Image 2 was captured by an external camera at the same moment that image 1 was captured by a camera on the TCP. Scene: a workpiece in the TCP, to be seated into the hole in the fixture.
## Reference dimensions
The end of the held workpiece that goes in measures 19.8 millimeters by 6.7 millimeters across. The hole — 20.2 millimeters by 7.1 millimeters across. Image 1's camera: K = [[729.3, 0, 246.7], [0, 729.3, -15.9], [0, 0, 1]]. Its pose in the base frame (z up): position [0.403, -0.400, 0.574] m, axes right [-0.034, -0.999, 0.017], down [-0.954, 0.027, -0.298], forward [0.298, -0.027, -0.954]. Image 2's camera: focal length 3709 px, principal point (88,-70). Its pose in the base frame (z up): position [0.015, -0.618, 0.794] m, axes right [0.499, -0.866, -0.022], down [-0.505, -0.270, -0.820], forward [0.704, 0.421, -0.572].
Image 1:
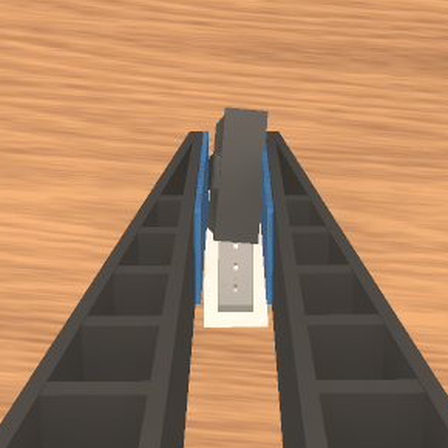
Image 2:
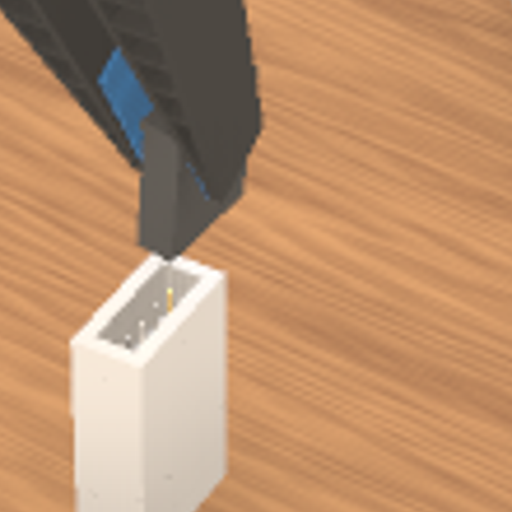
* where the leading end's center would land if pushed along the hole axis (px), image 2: (190,247)

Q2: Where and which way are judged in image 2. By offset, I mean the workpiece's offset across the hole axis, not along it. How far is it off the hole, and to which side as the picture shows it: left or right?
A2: 7 mm to the right
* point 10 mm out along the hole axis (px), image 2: (148,257)
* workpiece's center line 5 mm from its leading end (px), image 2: (192,197)

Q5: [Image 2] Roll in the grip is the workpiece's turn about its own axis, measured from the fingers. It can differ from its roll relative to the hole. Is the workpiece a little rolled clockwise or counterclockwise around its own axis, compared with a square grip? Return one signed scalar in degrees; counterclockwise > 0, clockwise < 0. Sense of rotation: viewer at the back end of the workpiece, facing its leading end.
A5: -4.8
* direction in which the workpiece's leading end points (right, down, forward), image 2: [-0.04, 0.77, 0.63]
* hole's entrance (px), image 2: (149,306)
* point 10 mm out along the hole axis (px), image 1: (235,260)

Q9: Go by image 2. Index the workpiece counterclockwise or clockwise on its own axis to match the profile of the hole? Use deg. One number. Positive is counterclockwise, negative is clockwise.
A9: 4.7

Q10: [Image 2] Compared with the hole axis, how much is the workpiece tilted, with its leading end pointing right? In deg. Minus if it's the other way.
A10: -3.5

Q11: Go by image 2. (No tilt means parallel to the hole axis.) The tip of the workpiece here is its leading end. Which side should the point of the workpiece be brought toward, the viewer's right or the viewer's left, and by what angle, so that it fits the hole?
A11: The viewer's right, 3.5°
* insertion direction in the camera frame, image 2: [0.02, 0.82, 0.57]
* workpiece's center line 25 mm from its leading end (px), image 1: (240,174)
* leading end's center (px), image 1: (227,176)

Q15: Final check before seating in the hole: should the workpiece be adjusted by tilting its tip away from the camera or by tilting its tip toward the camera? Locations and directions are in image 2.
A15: It should be adjusted by tilting its tip 4.5° toward the camera.

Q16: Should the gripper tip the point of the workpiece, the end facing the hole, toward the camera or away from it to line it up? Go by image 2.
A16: Toward the camera
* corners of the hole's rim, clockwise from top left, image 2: (162,262), (201,277), (134,351), (95,336)

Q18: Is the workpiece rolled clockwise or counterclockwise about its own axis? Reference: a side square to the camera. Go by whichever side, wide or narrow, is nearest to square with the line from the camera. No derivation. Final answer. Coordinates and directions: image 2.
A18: clockwise
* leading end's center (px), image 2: (190,220)
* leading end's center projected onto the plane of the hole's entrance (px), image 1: (228,177)
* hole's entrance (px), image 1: (235,257)

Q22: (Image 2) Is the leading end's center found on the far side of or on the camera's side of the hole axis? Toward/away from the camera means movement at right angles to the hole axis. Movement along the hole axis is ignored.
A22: far side

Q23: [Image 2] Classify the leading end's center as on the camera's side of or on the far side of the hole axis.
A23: far side

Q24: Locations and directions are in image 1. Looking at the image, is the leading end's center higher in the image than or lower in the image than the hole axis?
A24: higher
